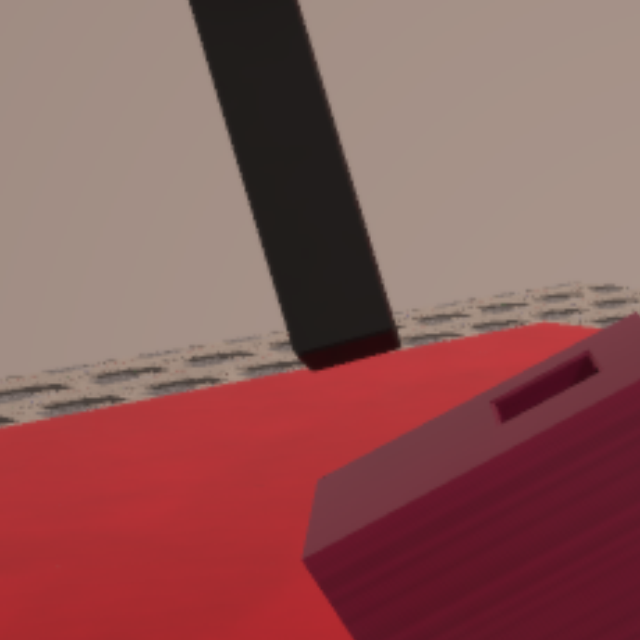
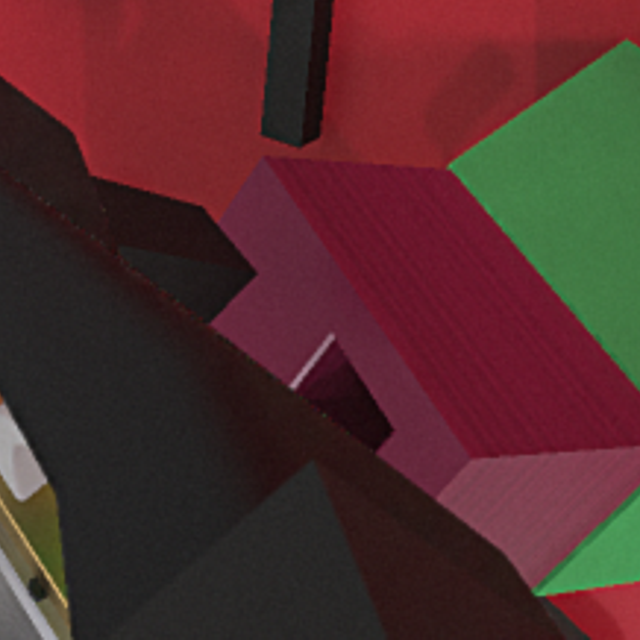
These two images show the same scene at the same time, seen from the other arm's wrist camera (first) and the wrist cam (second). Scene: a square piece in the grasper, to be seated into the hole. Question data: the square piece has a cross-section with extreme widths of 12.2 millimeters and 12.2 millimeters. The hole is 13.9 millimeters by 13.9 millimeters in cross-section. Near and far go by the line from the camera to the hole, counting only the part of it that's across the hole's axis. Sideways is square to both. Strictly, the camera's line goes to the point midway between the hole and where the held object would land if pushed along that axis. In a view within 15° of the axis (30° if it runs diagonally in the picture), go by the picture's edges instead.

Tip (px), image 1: (351, 352)
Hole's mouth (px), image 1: (544, 386)
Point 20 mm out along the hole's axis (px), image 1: (468, 247)
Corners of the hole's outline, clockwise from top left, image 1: (493, 400), (585, 351), (599, 371), (500, 423)
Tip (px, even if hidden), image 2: (202, 269)
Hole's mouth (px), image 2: (334, 414)
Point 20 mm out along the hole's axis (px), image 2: (220, 420)
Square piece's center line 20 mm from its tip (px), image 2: (132, 255)
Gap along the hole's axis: 14.4 mm
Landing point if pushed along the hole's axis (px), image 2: (279, 270)
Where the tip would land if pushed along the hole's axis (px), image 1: (408, 448)
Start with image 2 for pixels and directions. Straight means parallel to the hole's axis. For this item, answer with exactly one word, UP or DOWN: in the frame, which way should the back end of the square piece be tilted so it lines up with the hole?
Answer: DOWN
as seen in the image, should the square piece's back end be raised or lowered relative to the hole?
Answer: it should be lowered.
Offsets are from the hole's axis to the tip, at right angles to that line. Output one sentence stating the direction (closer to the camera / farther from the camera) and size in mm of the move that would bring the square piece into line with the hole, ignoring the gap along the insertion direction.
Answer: Move it 7.2 mm closer to the camera.
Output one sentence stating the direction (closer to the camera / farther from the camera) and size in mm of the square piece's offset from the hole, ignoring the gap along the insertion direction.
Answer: The square piece is 7.2 mm farther from the camera.
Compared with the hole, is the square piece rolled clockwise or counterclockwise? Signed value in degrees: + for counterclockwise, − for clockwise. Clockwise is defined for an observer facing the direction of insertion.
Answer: 3
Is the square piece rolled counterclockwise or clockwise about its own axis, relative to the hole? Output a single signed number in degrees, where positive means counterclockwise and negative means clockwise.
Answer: 3
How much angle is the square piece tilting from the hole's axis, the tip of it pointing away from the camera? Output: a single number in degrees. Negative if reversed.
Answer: 24
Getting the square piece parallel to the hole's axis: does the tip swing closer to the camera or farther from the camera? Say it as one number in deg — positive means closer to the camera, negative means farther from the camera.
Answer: 24
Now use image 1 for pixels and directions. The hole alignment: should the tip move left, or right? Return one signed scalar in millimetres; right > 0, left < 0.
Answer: 19.2
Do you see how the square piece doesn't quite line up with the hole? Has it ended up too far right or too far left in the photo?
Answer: It's ended up too far left.
